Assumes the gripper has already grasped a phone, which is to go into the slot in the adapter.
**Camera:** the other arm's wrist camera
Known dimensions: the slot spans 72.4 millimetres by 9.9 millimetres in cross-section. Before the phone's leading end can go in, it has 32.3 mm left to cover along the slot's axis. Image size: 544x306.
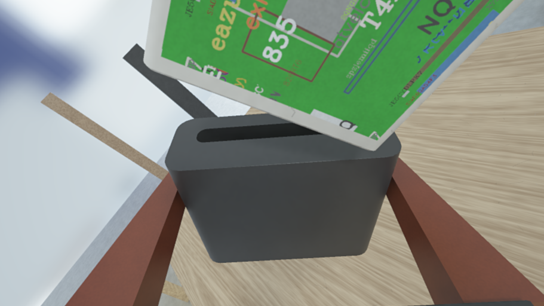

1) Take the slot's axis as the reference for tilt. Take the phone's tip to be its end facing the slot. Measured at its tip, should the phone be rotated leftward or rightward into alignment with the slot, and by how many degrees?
Rightward, 29°

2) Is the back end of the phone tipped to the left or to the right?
right

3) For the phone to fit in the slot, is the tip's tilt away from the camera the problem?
Yes

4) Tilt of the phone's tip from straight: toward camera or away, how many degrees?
Away, 2°

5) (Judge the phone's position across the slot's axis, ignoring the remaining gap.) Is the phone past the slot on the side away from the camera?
No

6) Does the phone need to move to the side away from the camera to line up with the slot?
Yes

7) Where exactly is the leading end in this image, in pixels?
(274, 109)

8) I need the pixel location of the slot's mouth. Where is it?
(276, 130)

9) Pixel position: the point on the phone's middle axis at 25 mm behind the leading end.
(321, 26)

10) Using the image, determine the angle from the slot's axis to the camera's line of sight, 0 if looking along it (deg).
52°

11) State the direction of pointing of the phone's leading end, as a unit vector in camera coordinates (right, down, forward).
[-0.42, 0.66, 0.63]

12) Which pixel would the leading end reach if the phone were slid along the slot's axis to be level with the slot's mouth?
(280, 183)
